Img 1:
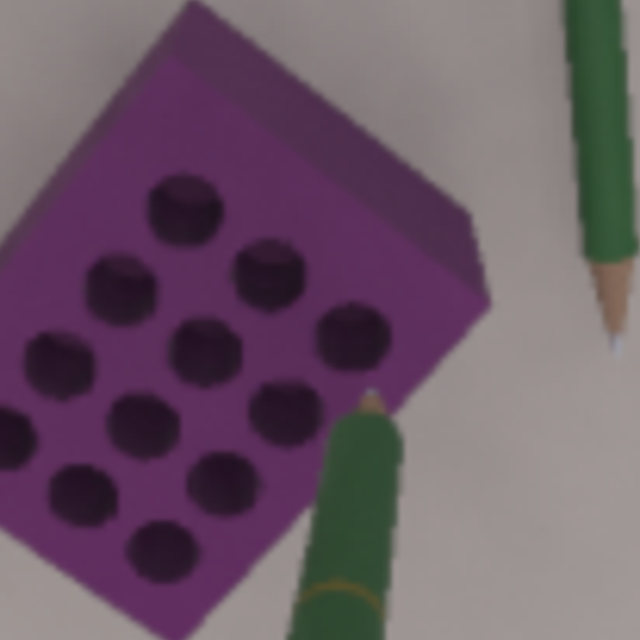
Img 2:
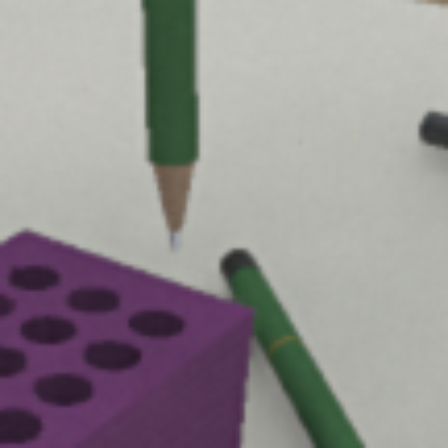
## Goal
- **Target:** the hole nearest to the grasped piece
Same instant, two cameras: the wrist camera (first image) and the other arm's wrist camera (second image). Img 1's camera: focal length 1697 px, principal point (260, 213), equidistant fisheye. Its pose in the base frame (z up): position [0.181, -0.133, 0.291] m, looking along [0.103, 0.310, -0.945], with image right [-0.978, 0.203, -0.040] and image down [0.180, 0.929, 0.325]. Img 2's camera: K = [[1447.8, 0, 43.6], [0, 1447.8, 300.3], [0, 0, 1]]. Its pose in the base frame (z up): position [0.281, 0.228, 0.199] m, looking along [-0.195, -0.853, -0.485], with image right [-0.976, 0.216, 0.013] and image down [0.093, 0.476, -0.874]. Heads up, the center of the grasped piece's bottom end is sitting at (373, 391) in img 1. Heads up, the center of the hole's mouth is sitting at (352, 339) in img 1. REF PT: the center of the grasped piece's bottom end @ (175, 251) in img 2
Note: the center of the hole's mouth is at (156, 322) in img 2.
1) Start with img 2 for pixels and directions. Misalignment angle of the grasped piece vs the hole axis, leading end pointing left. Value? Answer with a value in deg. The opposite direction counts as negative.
-4.8
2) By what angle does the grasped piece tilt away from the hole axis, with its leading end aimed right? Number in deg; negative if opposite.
4.8
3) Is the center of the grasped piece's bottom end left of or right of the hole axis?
right
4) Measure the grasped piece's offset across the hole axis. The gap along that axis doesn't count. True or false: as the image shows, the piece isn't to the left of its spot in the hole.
True
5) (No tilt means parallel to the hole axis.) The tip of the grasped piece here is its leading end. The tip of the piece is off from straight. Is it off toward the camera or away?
toward
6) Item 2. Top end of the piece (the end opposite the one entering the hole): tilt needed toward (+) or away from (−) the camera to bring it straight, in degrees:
3.4°
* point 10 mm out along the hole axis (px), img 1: (353, 365)
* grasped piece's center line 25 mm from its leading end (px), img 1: (363, 458)
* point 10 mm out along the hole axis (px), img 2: (159, 281)
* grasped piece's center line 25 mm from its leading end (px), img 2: (172, 137)
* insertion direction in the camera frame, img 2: [-0.01, 0.87, 0.48]
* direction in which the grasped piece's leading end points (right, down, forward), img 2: [0.06, 0.90, 0.42]
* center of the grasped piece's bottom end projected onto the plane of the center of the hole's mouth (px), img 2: (171, 324)
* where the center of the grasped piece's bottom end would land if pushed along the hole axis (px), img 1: (371, 344)
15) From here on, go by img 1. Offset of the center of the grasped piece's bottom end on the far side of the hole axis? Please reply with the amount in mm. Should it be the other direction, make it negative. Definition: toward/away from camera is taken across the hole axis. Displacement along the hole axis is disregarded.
0.9
